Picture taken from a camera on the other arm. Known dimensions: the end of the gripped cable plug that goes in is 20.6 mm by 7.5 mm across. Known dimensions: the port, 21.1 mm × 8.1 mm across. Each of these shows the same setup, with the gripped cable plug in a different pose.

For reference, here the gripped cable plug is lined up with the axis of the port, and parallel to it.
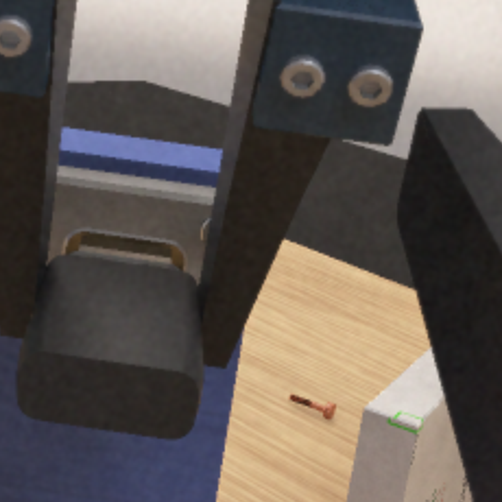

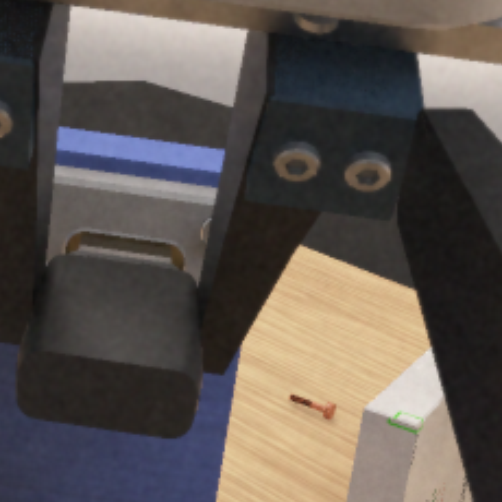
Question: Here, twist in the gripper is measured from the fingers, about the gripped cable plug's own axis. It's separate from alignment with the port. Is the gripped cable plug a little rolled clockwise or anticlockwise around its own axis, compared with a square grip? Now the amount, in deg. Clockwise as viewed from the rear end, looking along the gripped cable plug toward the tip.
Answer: 0.0 degrees
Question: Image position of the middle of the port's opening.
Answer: (124, 259)
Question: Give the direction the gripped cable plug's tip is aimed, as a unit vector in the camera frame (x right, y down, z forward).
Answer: [0.06, -0.18, 0.98]
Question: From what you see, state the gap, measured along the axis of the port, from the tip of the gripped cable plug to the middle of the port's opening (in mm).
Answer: 10.2

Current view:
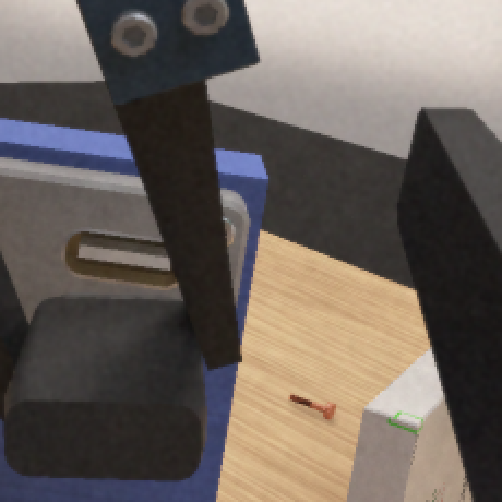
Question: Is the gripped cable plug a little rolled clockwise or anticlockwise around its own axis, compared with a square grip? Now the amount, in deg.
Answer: 17.5 degrees clockwise
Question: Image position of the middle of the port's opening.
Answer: (124, 259)
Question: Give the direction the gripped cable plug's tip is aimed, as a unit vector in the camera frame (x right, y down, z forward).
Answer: [0.05, -0.13, 0.99]
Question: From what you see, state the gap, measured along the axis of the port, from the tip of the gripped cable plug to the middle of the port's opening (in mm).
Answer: 24.1

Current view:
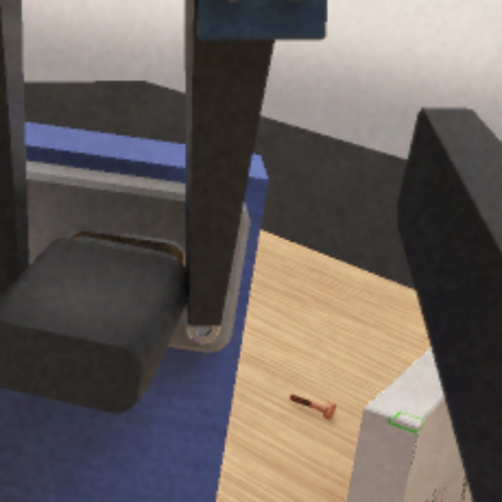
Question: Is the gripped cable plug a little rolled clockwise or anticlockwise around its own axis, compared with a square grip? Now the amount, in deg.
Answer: 9.1 degrees clockwise
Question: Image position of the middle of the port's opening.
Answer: (124, 259)
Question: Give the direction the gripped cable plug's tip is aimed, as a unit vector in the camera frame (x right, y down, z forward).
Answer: [0.21, -0.16, 0.96]
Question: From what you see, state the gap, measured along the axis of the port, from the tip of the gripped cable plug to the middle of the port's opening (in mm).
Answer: 3.7

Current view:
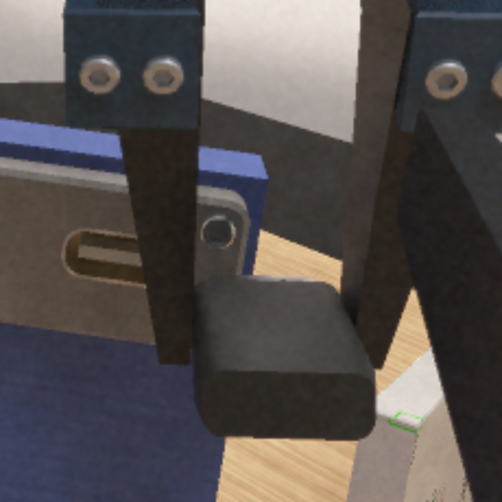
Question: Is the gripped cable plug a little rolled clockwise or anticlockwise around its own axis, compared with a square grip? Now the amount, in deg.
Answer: 0.0 degrees
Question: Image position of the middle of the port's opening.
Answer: (124, 259)
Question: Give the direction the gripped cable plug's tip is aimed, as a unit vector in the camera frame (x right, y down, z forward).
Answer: [0.06, -0.15, 0.99]
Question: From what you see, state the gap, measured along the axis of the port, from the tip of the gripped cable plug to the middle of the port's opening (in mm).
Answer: 3.7

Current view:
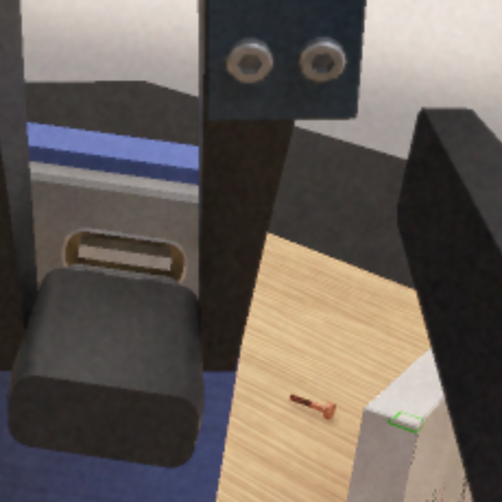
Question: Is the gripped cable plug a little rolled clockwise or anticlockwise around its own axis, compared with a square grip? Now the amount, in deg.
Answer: 8.7 degrees clockwise
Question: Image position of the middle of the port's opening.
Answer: (124, 259)
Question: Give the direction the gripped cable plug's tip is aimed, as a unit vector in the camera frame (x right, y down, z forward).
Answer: [0.06, -0.18, 0.98]
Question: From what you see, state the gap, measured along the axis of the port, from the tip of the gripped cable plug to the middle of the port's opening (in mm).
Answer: 17.9

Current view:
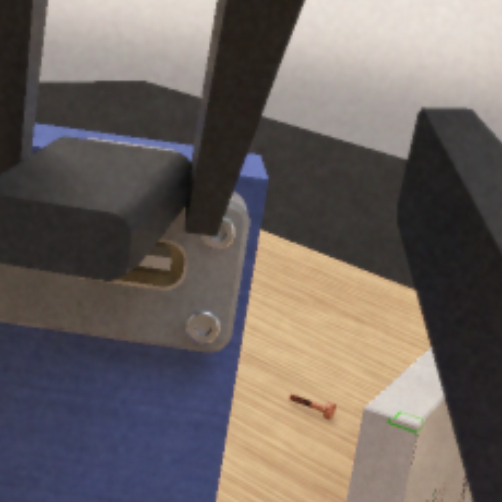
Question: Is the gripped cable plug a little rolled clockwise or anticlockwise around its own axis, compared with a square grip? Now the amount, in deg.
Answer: 2.6 degrees anticlockwise
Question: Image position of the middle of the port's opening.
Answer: (124, 259)
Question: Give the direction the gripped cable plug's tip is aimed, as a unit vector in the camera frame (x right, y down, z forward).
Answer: [0.25, -0.16, 0.95]
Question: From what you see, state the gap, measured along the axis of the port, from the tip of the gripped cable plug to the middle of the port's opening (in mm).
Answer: 2.1
